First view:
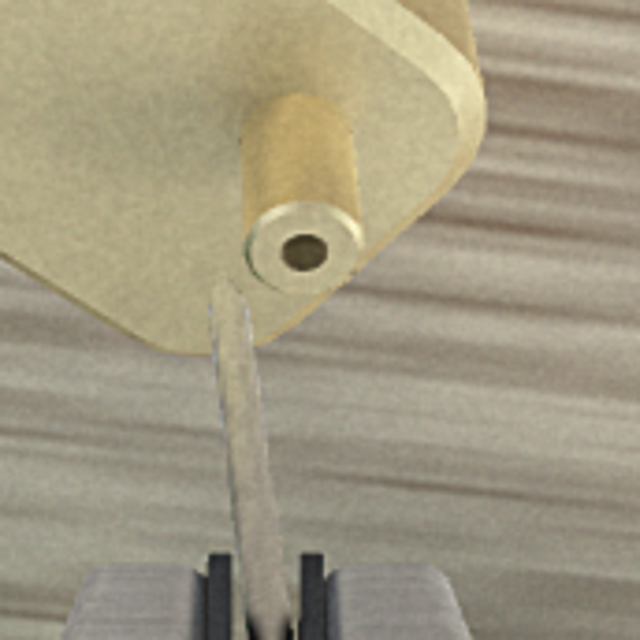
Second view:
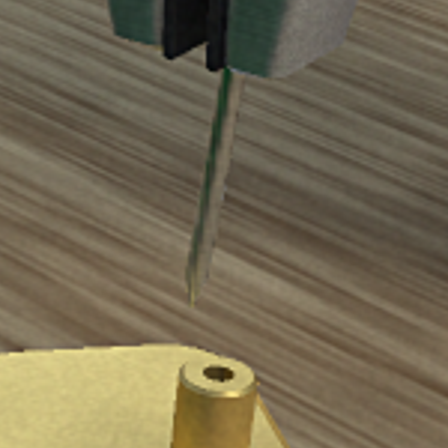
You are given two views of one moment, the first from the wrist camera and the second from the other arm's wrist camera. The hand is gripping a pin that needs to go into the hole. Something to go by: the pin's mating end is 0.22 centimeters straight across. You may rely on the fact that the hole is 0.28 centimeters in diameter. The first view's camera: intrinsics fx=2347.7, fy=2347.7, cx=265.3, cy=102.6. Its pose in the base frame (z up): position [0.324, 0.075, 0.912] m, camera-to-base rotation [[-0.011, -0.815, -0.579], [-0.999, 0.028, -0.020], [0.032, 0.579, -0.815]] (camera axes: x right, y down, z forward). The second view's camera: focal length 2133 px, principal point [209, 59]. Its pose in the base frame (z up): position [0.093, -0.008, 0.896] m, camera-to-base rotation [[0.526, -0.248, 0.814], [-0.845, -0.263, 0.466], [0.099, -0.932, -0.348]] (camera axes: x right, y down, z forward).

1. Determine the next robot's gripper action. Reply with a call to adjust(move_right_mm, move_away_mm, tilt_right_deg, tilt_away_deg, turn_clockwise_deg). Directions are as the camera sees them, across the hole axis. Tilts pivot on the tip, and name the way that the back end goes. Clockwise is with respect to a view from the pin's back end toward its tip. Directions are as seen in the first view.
adjust(4.6, 2.3, -4, 1, 0)
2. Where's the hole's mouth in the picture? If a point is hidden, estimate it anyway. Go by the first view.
[304, 252]
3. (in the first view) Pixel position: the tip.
[223, 271]
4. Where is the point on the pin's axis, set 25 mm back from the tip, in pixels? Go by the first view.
[265, 600]
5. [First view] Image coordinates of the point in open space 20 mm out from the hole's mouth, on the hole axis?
[322, 500]
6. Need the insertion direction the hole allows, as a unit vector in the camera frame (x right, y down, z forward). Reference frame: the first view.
[-0.03, -0.58, 0.81]
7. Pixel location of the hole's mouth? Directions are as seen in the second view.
[218, 373]
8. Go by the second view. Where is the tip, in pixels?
[191, 306]
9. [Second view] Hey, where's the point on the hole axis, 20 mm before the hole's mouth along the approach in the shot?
[242, 163]
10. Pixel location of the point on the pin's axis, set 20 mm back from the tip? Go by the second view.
[228, 99]
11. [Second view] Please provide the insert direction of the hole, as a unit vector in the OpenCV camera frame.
[-0.10, 0.93, 0.35]
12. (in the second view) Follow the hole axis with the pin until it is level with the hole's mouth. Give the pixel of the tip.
[186, 347]
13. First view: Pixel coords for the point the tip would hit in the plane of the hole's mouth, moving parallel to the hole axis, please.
[222, 225]
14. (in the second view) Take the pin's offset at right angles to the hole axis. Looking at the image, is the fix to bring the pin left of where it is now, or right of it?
The fix is to bring it right.
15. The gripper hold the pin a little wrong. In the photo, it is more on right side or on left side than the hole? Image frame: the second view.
Left side
